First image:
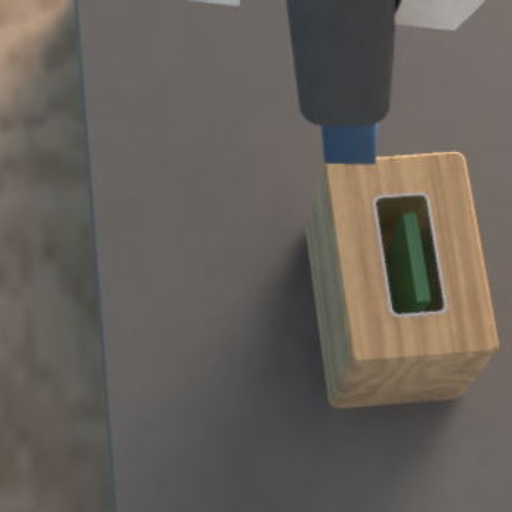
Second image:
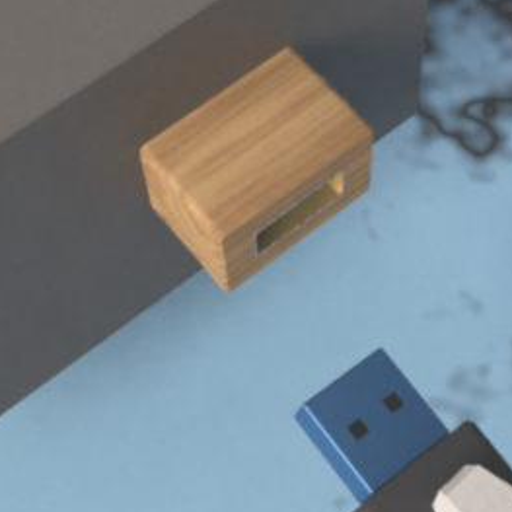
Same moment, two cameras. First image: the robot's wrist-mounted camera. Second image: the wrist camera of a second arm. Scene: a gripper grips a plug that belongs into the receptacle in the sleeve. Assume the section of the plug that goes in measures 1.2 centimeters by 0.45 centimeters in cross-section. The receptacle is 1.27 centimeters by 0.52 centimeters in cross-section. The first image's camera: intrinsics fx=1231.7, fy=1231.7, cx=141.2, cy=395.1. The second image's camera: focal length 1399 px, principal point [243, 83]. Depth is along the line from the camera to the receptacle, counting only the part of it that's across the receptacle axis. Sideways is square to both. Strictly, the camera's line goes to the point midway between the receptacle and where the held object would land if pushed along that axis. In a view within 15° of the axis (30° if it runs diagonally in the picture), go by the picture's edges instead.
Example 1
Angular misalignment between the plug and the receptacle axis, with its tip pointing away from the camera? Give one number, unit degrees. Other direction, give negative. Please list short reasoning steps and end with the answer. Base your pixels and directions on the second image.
If it were straight, the plug would be seen about 74° from end-on
It's seen about 84° from end-on
Its rear end leans 84 - 74 = 10° farther from the camera, so its tip points closer to the camera
Answer: -10

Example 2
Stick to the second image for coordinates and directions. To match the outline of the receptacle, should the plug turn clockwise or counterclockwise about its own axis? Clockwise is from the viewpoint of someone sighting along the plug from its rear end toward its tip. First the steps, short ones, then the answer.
Across its tip, its midline runs from [297, 410] to [375, 352]
Matched to the receptacle, that would run from [295, 413] to [378, 349]
So it's rolled about 12° clockwise
Answer: counterclockwise

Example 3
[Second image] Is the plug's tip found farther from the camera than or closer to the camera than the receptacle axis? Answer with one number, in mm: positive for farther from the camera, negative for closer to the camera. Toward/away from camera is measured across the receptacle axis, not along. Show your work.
The second image: tip at [337, 381], receptacle at [299, 212]
The first image: tip at [354, 104], receptacle at [409, 253]
Let g be the gap along the axis, d the offset away from the second image's camera, and s the offset to the right in the second image
s ≈ -9.5 mm
In the second image it looks 16.5 mm out along the axis: 0.93 g + 0.37 d + 0.01 s = 16.5
In the first image it looks 9.9 mm out along the axis: 0.45 g - 0.66 d - 0.6 s = 9.9
Solving: g = 16.0 mm, d = 4.6 mm
Answer: 4.6

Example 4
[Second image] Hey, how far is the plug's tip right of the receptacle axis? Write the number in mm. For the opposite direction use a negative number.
-9.5

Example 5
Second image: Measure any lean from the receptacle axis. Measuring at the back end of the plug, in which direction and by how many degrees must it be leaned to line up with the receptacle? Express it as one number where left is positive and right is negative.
-3°
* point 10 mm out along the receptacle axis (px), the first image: [431, 209]
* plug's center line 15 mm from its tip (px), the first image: [350, 6]
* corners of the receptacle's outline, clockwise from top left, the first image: [375, 198], [425, 194], [445, 310], [392, 314]
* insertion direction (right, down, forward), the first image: [0.01, 0.30, 0.95]
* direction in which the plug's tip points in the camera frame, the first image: [0.18, 0.29, 0.94]
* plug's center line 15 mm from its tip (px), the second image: [424, 491]
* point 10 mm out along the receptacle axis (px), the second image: [356, 274]
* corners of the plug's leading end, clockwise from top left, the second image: [302, 403], [381, 345], [370, 359], [292, 417]
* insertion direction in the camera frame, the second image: [-0.62, -0.64, 0.45]
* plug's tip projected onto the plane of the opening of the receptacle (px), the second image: [248, 279]
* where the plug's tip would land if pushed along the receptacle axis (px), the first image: [329, 187]

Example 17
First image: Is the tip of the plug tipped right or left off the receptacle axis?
right

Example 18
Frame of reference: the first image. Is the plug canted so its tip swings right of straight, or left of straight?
Right

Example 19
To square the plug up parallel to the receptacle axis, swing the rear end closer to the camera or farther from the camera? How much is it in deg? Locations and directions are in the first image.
farther, 4°
